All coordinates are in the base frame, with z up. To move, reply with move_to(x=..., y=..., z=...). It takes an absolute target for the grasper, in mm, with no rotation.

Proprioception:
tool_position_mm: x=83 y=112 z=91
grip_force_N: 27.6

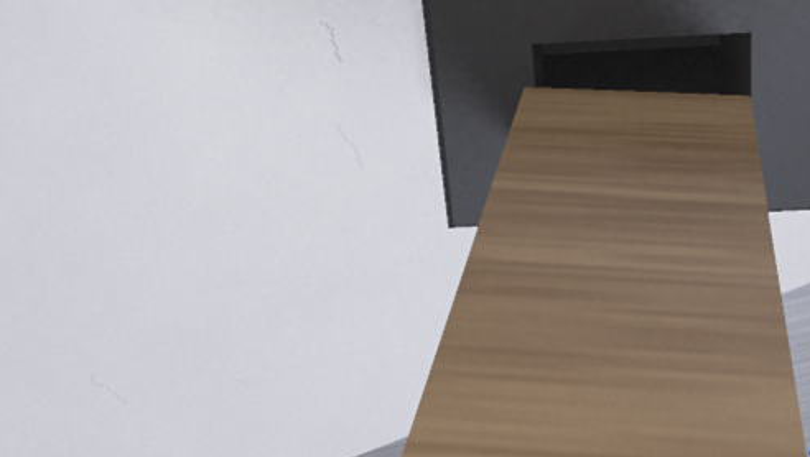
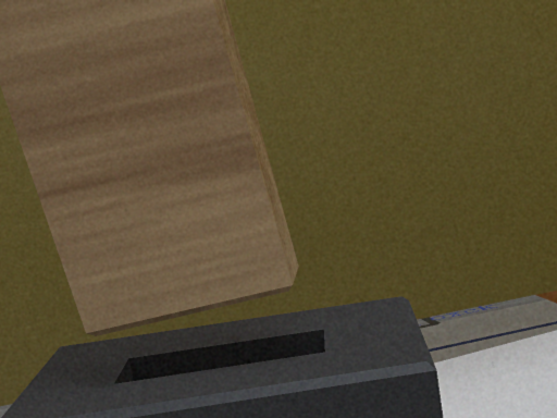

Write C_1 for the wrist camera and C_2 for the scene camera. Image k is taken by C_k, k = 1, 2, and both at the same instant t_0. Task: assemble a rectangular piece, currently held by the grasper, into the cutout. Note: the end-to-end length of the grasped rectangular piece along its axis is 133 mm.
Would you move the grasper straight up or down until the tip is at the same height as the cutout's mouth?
move_to(x=83, y=112, z=79)
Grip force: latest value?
27.6 N
